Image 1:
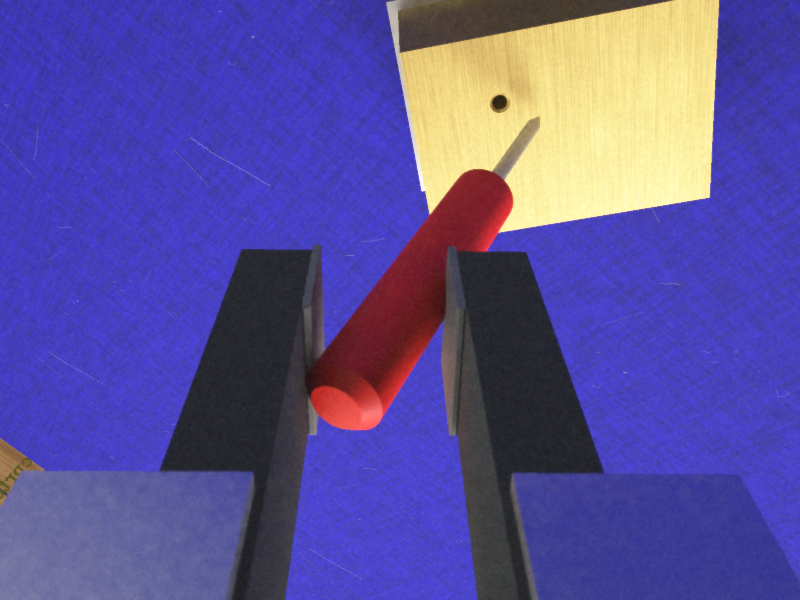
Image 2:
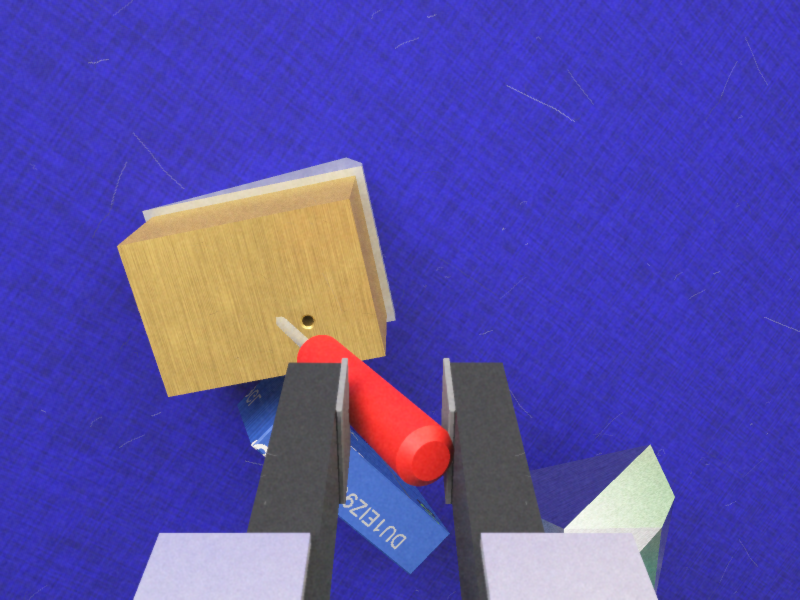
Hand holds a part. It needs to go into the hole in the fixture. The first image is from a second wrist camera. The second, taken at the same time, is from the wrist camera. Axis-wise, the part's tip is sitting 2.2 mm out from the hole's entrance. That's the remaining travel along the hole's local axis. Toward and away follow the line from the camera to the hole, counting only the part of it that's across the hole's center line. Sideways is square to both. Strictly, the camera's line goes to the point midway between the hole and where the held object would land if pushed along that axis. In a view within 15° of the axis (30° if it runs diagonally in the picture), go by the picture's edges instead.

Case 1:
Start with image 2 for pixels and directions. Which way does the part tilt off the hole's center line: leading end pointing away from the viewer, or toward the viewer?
away
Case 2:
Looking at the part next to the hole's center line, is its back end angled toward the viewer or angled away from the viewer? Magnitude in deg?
toward, 13°
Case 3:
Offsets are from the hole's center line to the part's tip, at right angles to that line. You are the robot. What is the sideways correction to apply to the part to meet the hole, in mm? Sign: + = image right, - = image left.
+8.5 mm
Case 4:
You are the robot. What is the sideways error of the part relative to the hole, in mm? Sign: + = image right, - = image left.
-8.5 mm
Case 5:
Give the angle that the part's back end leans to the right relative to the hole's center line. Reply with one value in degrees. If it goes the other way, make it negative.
22
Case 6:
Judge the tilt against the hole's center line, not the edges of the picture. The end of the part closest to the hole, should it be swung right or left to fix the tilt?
It should be swung right.
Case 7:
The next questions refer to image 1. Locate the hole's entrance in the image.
[500, 103]
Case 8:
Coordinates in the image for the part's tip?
[539, 117]
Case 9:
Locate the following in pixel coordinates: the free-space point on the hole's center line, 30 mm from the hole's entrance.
[519, 163]
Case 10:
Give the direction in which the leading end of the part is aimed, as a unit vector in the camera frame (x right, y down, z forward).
[0.41, -0.57, 0.71]
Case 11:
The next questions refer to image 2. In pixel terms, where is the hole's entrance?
[307, 321]
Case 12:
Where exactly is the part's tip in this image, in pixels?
[276, 317]
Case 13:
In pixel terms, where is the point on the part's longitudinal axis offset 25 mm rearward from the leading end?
[305, 344]
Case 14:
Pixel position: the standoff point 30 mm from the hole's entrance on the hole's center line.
[294, 367]
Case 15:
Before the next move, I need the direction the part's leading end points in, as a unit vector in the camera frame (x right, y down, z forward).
[-0.42, -0.24, 0.87]
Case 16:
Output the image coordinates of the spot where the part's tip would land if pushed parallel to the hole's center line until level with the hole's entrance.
[277, 314]
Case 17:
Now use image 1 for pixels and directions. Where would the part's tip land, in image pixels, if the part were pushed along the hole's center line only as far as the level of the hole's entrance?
[537, 113]
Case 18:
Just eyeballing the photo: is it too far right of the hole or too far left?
It's too far right.
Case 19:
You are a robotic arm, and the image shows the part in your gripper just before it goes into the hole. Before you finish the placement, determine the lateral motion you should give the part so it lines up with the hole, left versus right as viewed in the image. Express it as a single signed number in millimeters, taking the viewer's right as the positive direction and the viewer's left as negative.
-6.6 mm
